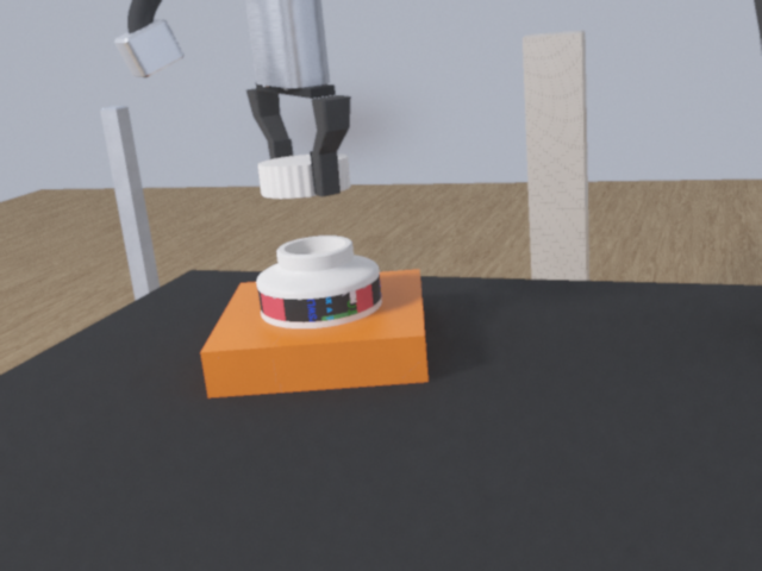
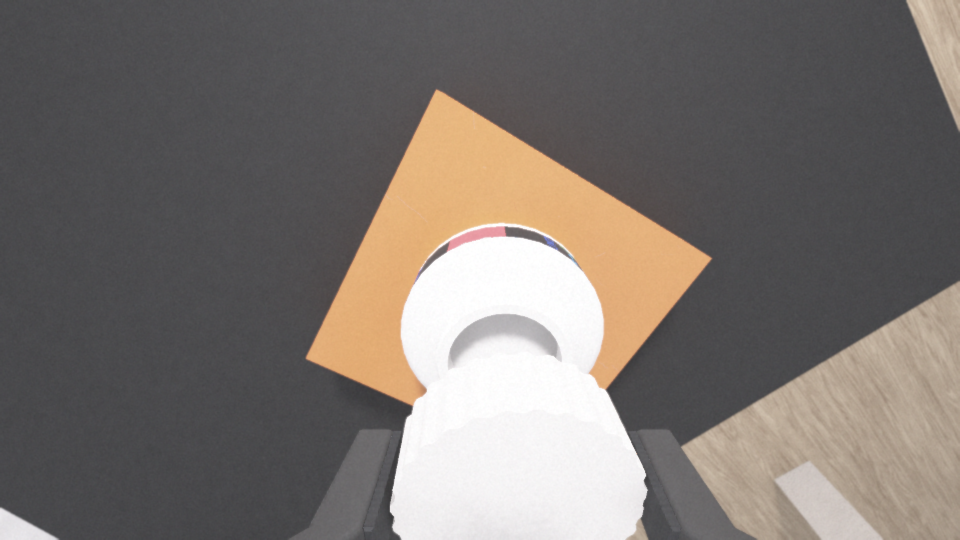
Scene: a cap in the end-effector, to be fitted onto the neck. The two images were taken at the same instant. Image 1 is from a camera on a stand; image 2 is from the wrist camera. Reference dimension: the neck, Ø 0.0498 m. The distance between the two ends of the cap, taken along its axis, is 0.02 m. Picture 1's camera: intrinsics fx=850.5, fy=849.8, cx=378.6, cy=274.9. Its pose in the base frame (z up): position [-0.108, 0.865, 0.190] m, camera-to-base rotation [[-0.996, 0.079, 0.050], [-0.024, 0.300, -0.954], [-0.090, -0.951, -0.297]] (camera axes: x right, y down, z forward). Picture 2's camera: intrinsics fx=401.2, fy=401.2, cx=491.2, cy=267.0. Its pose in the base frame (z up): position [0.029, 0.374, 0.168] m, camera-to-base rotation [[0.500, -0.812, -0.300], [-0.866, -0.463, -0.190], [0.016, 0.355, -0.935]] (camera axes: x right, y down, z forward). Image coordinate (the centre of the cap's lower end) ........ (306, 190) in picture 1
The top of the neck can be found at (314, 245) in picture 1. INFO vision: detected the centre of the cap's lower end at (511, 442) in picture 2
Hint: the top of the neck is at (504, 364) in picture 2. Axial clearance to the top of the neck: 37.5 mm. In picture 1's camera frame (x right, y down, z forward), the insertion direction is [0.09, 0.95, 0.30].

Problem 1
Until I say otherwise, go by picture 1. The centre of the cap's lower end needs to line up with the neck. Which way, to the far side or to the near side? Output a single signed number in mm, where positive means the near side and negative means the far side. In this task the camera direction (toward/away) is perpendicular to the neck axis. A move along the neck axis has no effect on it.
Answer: 0
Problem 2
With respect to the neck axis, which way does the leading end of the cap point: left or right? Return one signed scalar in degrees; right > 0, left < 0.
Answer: -1
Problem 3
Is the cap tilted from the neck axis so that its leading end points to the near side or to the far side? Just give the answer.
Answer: Near side
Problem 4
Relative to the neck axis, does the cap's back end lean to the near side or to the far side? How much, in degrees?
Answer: Far side, 3°
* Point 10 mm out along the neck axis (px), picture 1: (312, 231)
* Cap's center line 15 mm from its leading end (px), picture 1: (303, 166)
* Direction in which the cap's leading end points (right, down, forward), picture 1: [0.08, 0.96, 0.25]
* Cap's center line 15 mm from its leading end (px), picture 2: (518, 492)
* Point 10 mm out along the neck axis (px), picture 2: (506, 382)
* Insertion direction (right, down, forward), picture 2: [-0.02, -0.35, 0.93]
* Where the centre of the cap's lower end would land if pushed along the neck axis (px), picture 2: (505, 361)
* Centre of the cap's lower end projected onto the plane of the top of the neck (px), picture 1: (313, 246)
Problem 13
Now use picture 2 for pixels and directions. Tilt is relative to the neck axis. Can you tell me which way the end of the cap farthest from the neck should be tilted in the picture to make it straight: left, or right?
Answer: Left
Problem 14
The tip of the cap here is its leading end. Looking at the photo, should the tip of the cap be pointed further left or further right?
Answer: It should be pointed further right.
